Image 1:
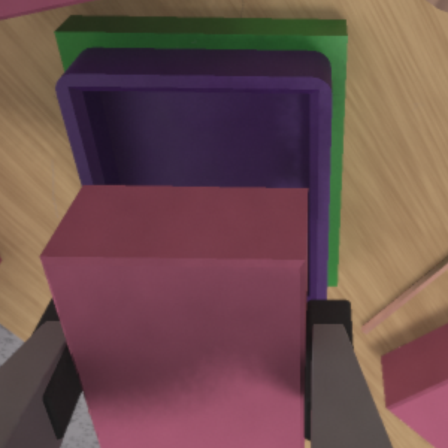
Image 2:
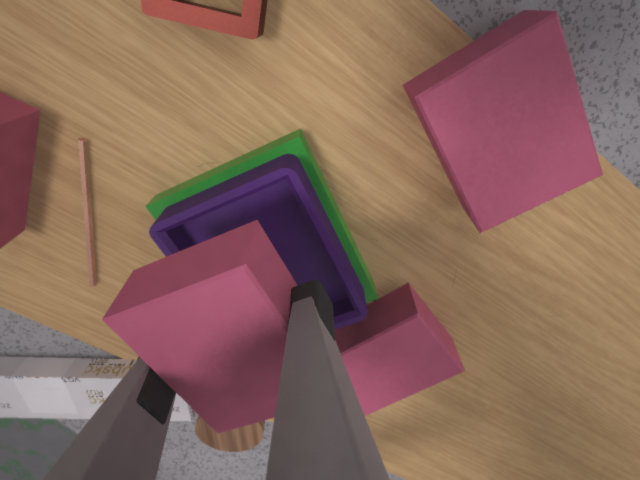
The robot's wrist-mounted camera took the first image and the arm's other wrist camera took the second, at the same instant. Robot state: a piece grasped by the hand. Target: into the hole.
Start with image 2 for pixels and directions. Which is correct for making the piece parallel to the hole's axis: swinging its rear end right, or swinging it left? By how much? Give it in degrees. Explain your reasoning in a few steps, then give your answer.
Leading end at (241, 309)
20 mm back along its center line: (230, 356)
If it were straight, that would be at (229, 354)
The difference has a component of 1.8 px right
At about 3.49 px/mm, that's 1.8 / 3.49 = 0.5 mm
Its rear end leans asin(0.5 / 20) = 1° that way, so its leading end points left
So: left, 1 degree
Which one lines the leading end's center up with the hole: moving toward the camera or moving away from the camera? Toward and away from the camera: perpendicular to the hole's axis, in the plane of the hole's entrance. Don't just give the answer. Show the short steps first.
Image 2: leading end at (241, 309), hole at (264, 276)
Image 1: leading end at (209, 291), hole at (209, 211)
Let g be the gap along the axis, d the offset away from image 2's camera, and s the offset to the right in image 2
s ≈ -5.3 mm
In image 2 it looks 12.2 mm out along the axis: 0.6 g + 0.8 d + 0.02 s = 12.2
In image 1 it looks 17.1 mm out along the axis: 0.63 g - 0.71 d - 0.31 s = 17.1
Solving: g = 22.7 mm, d = -1.6 mm
So: away
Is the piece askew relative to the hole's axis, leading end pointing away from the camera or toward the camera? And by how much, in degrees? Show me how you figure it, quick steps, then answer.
Leading end at (241, 309)
20 mm back along its center line: (230, 356)
If it were straight, that would be at (229, 354)
The difference has a component of 1.3 px away from the camera
At about 2.42 px/mm, that's 1.3 / 2.42 = 0.5 mm
Its rear end leans asin(0.5 / 20) = 1° that way, so its leading end points toward the camera
So: toward, 1 degree
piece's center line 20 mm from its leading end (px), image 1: (193, 363)
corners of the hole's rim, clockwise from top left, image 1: (79, 94), (309, 97), (309, 301), (130, 300)
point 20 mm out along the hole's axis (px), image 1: (195, 267)
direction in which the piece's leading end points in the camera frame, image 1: [-0.01, -0.56, 0.83]
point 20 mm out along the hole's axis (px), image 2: (257, 310)
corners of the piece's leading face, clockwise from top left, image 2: (138, 269), (256, 221), (331, 343), (230, 375)
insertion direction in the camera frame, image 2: [0.01, -0.51, 0.86]
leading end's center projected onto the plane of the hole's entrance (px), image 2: (252, 269)
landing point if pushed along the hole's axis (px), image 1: (222, 226)
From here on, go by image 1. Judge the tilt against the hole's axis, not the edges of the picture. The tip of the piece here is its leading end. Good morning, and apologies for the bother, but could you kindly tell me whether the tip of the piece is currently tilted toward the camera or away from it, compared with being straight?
Away
